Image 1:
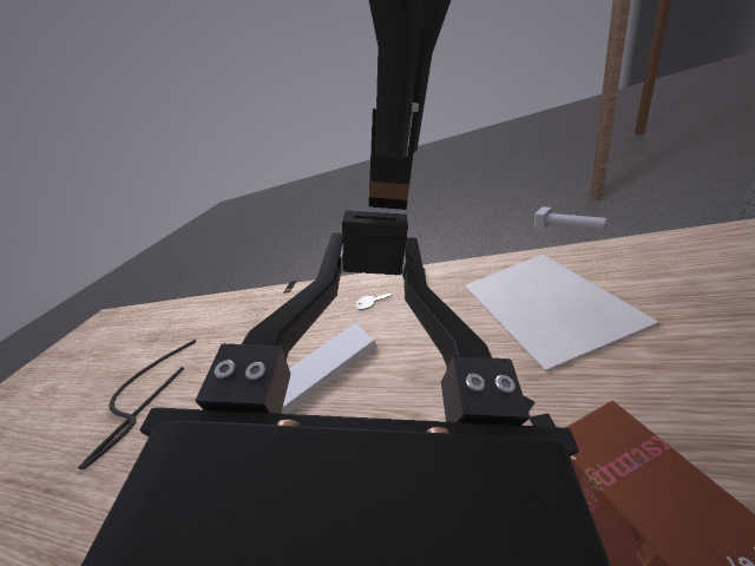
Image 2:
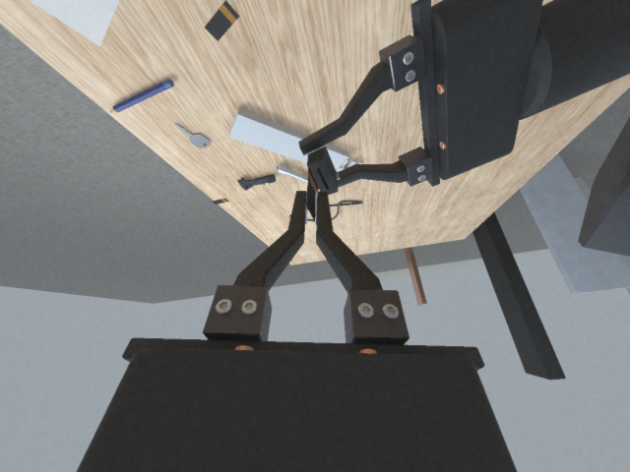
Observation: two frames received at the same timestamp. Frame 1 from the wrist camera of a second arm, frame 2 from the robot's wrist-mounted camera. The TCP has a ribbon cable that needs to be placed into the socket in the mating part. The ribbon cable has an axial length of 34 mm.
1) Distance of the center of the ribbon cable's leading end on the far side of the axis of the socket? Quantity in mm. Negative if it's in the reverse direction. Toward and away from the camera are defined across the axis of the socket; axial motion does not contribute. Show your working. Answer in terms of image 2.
Image 2: tip at (313, 178), socket at (323, 179)
Image 1: tip at (387, 208), socket at (375, 217)
Let g be the gap along the axis, d the offset away from image 2's camera, and s the offset to the right in image 2
s ≈ -6.0 mm
In image 2 it looks -0.8 mm out along the axis: 0.57 g + 0.82 d + 0.03 s = -0.8
In image 1 it looks 4.1 mm out along the axis: 0.91 g + 0.16 d - 0.38 s = 4.1
Solving: g = 2.4 mm, d = -2.4 mm
Answer: -2.4
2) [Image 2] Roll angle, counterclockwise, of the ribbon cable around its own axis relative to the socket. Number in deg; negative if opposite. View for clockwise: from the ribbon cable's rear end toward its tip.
-2
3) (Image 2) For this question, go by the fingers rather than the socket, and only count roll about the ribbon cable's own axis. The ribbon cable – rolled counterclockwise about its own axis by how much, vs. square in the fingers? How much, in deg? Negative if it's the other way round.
+23
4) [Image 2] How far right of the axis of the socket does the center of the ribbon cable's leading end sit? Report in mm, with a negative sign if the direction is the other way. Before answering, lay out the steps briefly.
Tip at (313, 178), socket at (323, 179)
Gap along the axis ≈ 2.4 mm
Pushed straight in, it lands at (313, 176)
Its miss has a component of 9.8 px left
Scale that way ≈ 1.63 px/mm
Offset = 9.8 / 1.63 = 6.0 mm
Answer: -6.0
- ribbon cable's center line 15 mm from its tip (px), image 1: (390, 169)
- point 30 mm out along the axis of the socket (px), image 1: (380, 132)
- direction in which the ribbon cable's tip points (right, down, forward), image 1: [-0.06, 0.79, 0.61]
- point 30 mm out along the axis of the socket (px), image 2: (324, 212)
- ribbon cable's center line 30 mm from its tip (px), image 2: (312, 211)
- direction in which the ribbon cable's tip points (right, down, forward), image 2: [0.01, -0.74, 0.67]
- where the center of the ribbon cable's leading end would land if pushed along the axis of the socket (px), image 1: (387, 213)
